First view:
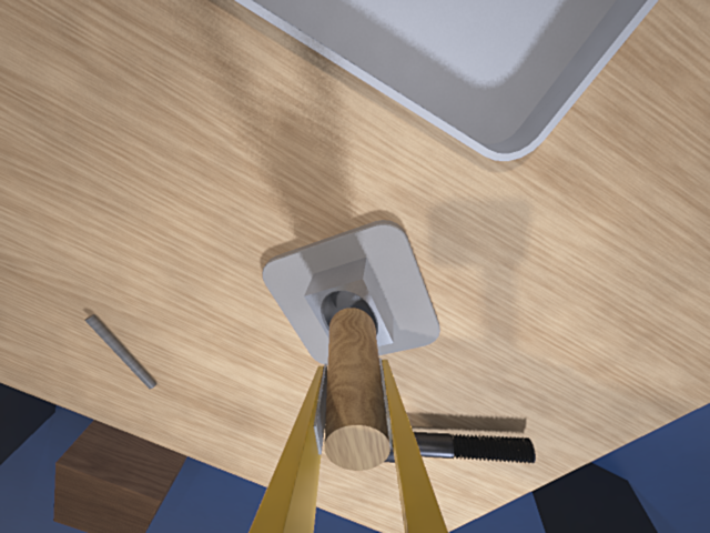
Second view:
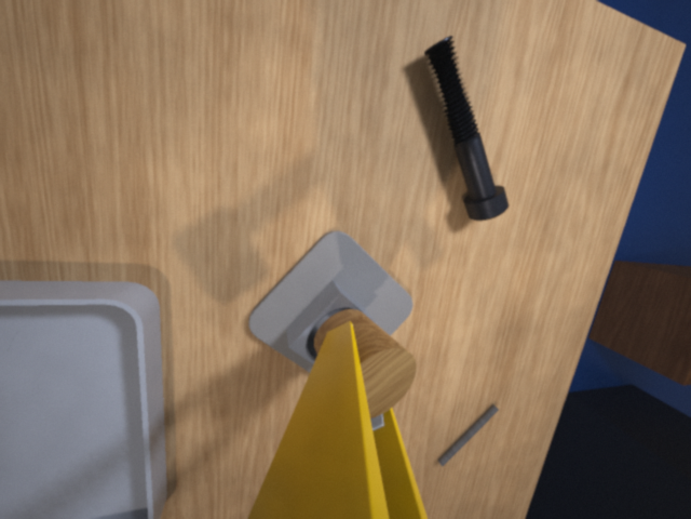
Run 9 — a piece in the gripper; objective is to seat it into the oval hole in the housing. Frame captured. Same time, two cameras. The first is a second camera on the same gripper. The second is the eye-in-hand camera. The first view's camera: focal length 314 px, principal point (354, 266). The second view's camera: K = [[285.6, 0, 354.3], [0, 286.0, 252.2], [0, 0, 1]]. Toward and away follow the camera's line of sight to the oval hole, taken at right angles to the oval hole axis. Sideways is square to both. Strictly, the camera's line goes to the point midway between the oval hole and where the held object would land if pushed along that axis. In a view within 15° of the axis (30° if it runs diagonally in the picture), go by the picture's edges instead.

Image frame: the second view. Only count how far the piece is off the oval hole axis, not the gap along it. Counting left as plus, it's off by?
-4.0 mm

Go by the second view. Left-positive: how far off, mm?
-4.0 mm

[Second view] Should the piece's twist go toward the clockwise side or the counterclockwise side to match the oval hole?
counterclockwise

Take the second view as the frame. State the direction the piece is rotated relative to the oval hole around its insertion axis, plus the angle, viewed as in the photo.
clockwise, 16.8°

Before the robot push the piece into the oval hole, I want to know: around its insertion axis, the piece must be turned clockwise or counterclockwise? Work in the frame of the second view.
Counterclockwise

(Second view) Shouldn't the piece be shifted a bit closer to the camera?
No

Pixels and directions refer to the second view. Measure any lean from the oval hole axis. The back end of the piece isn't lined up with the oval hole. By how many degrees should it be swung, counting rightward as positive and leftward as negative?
-4.5°

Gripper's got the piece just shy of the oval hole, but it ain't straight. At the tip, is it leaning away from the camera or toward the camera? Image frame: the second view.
Away

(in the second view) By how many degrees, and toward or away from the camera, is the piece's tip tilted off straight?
8.8 degrees, away from the camera.

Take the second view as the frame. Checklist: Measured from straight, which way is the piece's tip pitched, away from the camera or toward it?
The tip is pitched 8.8° away from the camera.
